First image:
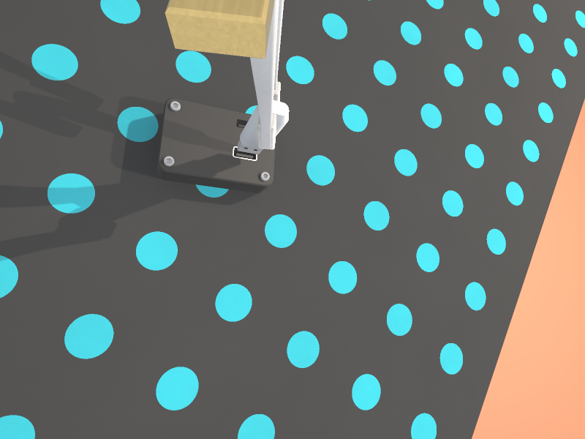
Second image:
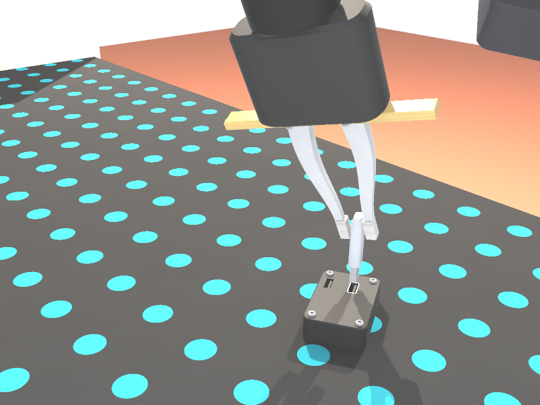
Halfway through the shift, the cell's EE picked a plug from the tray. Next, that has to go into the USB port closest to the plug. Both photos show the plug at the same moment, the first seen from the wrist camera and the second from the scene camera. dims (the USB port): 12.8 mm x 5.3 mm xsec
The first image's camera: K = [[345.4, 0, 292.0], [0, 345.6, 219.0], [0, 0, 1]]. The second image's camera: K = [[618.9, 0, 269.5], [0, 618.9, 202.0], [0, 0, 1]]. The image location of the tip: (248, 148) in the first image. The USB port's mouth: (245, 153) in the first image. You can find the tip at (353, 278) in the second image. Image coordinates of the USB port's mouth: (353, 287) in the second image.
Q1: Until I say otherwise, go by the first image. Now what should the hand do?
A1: It's lined up and straight, so push it straight in.
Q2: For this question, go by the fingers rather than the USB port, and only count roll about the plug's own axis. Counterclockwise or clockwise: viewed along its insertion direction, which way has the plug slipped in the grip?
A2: It has slipped counterclockwise in the grip.
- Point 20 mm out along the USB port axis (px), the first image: (254, 140)
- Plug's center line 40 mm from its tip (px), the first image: (270, 116)
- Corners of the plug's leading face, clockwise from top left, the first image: (237, 142), (259, 147), (258, 154), (237, 150)
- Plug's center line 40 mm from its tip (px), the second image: (358, 226)
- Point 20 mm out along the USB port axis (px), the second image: (355, 262)
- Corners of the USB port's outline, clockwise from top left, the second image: (351, 282), (358, 283), (355, 293), (347, 291)
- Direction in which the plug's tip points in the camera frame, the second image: [-0.01, 0.90, 0.43]
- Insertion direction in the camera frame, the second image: [-0.01, 0.90, 0.43]
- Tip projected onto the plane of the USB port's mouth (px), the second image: (353, 287)
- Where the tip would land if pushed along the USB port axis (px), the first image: (245, 153)
